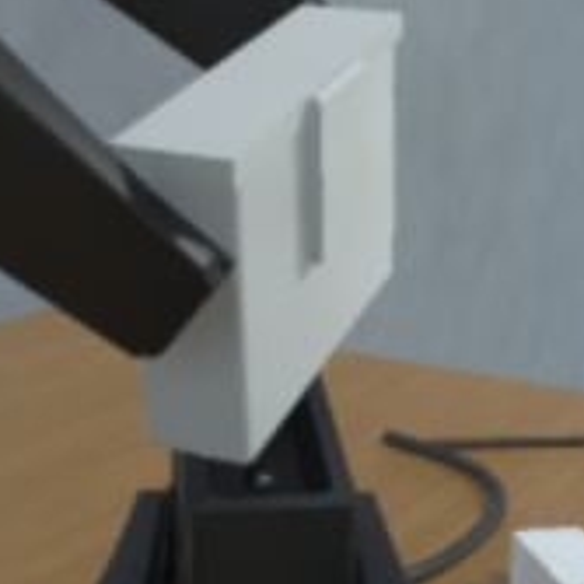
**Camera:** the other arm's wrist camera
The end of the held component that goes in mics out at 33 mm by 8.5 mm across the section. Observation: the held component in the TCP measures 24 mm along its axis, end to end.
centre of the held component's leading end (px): (282, 347)
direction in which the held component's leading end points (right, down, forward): [0.03, 0.91, 0.42]
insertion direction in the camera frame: [-0.02, 0.93, 0.36]
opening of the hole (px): (250, 385)
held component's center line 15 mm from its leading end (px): (277, 179)
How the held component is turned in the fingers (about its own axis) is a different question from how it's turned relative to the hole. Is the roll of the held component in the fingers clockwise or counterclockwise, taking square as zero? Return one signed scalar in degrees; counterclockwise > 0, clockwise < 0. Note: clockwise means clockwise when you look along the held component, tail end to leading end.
0
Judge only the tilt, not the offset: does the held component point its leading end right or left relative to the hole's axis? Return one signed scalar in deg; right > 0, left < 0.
+3
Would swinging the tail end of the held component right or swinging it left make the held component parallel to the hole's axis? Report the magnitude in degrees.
3 degrees right
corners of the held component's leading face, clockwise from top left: (307, 256), (394, 269), (248, 468), (142, 444)
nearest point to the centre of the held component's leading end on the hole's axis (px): (251, 346)
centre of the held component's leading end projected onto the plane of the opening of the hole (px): (281, 386)
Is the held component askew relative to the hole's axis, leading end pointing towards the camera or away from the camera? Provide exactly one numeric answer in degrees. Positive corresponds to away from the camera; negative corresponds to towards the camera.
+4
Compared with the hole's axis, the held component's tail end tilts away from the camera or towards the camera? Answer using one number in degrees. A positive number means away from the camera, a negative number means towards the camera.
-4
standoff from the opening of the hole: 3.6 mm
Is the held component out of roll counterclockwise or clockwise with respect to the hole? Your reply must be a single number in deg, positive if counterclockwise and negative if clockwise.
-29
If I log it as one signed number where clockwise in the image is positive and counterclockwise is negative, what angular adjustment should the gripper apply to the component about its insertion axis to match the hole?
-29°
